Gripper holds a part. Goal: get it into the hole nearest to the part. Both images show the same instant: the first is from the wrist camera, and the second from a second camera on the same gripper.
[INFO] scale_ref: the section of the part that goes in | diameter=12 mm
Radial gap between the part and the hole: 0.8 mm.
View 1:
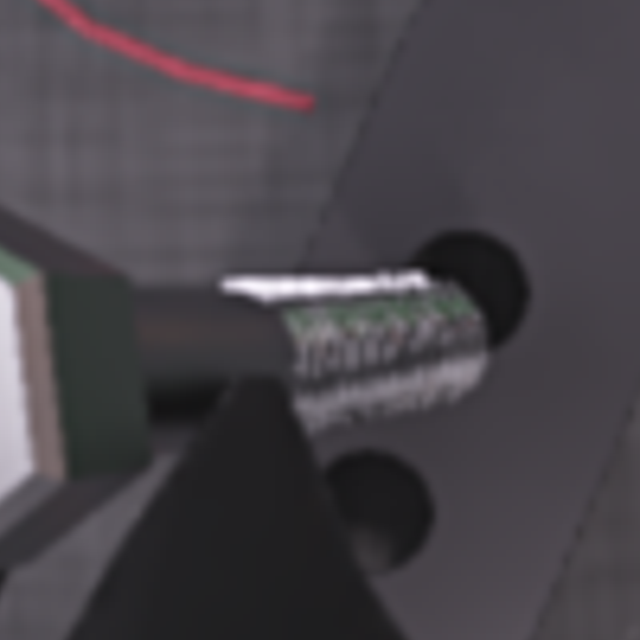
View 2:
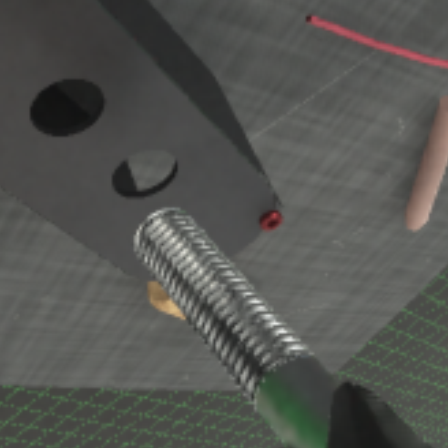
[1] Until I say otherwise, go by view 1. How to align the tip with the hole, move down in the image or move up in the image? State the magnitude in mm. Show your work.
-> Tip at [431, 341], hole at [465, 292]
Gap along the axis ≈ 18.3 mm
Pushed straight in, it lands at [443, 331]
Its miss has a component of 39.7 px down in the image
Scale that way ≈ 9.39 px/mm
Offset = 39.7 / 9.39 = 4.2 mm
So: up, 4.2 mm
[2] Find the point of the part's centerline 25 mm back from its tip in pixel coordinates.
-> [322, 353]
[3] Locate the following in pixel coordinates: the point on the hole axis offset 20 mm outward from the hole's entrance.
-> [454, 298]
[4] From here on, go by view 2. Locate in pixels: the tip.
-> [161, 233]
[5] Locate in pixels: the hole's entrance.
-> [144, 174]
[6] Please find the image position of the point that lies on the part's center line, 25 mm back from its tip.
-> [231, 318]
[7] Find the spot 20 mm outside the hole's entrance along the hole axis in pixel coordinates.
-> [175, 252]
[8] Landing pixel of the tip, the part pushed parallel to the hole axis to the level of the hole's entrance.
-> [133, 162]
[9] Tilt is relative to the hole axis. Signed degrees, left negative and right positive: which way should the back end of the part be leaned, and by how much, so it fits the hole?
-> -13°
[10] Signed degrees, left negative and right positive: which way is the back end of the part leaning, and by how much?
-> +13°
